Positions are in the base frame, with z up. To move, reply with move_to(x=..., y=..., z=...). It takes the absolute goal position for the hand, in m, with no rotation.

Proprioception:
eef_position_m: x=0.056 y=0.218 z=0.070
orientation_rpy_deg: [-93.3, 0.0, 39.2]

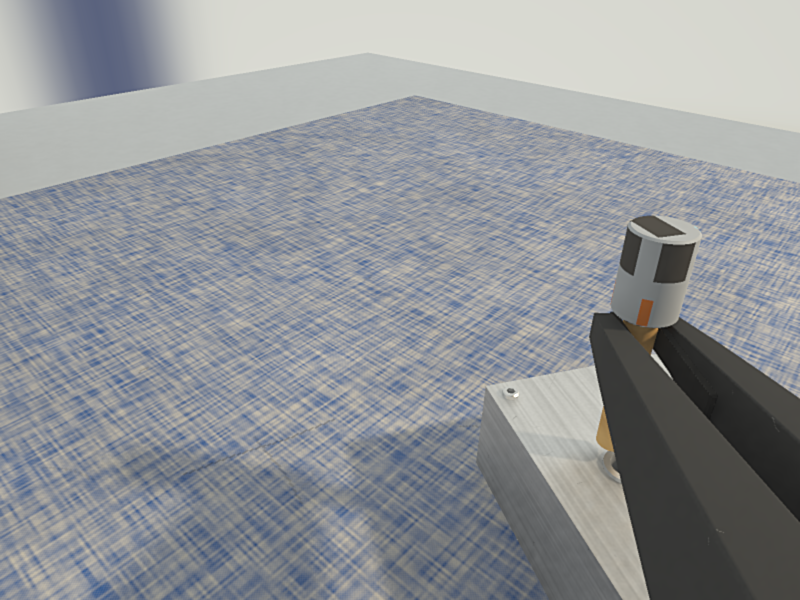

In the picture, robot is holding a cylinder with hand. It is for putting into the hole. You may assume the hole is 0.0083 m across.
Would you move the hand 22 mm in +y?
move_to(x=0.056, y=0.240, z=0.070)
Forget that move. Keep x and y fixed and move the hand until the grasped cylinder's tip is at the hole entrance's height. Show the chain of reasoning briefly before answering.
Now at x=0.056 y=0.218 z=0.070
Move by x=0.000 y=0.000 z=-0.003
x: 0.056 + 0.000 = 0.056
y: 0.218 + 0.000 = 0.218
z: 0.070 - 0.003 = 0.067
Final answer: move_to(x=0.056, y=0.218, z=0.067)
